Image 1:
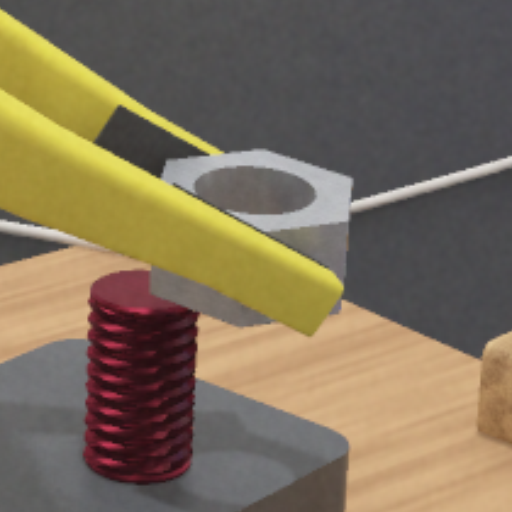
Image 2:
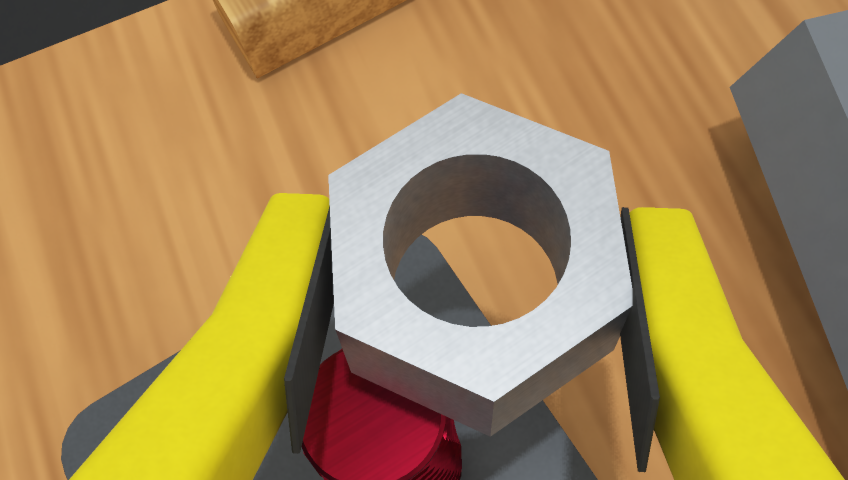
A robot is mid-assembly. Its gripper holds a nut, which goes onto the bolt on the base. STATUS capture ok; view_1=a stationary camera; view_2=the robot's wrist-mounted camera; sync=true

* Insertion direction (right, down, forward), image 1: [-0.02, 0.97, 0.25]
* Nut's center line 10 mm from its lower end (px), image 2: [475, 261]
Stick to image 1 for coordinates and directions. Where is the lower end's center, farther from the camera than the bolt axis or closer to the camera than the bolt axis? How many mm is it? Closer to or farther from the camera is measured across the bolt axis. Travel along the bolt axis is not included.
8.0 mm closer
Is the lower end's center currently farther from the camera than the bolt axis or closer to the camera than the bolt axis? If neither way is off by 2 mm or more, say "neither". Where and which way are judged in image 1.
Closer
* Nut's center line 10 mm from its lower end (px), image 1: [252, 227]
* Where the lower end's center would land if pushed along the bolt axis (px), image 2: [477, 306]
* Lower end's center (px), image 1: [248, 281]
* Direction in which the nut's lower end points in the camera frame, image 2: [0.04, 0.39, 0.92]
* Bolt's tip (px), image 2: [369, 413]
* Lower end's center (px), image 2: [475, 291]
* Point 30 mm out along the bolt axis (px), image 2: [326, 339]
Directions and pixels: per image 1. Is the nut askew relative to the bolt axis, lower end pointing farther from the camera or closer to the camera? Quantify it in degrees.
3° farther
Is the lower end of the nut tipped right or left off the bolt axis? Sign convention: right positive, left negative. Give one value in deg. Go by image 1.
-1
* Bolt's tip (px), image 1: [144, 289]
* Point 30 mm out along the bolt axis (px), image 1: [151, 126]
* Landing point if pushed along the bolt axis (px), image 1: [247, 312]
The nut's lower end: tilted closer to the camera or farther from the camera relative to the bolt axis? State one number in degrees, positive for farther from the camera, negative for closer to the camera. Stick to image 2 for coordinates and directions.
+2
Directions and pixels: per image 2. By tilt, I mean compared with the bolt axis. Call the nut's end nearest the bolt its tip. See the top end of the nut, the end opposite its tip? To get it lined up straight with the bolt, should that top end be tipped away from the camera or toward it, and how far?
Away from the camera, 2 degrees.
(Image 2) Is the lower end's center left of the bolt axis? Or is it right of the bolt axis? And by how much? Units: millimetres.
17.4 mm right
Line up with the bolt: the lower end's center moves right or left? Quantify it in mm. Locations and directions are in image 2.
17.4 mm left
